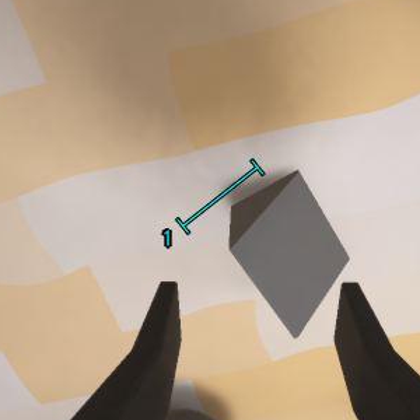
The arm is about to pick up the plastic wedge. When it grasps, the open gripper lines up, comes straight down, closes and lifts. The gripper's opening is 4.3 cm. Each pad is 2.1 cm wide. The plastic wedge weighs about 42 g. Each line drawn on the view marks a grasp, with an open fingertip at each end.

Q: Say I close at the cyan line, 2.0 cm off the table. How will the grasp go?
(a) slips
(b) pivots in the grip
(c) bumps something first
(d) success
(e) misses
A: e
